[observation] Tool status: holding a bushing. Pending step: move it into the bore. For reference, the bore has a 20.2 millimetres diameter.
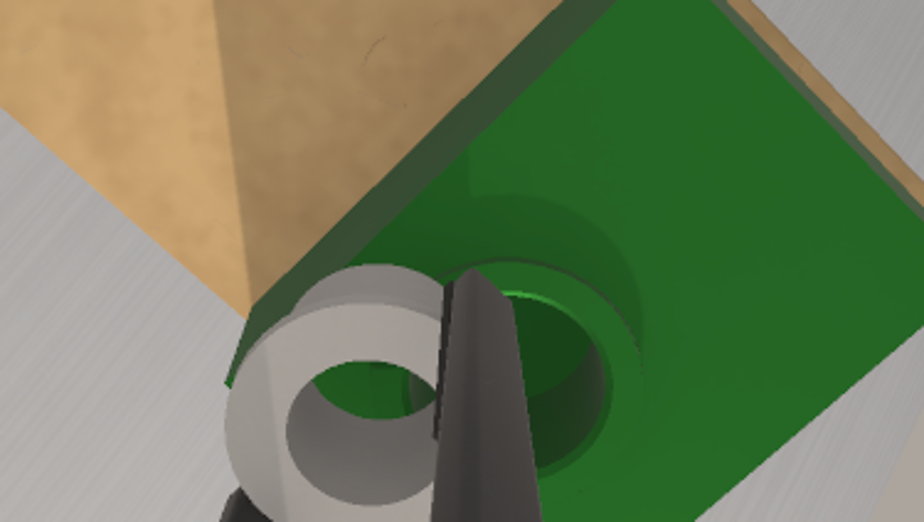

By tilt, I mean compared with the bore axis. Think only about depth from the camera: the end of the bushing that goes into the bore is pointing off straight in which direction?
Toward the camera
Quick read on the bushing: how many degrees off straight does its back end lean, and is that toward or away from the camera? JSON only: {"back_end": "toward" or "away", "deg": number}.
{"back_end": "away", "deg": 3}
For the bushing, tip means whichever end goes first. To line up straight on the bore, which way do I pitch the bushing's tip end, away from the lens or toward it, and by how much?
Away from the lens, 3°
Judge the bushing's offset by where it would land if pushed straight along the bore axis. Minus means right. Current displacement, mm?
13.2 mm
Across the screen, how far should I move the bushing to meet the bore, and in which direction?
13.2 mm to the right
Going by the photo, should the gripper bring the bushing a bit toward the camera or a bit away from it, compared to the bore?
A bit away from the camera, 4.0 mm.
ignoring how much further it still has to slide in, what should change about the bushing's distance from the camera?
make it farther
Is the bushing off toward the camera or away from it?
toward
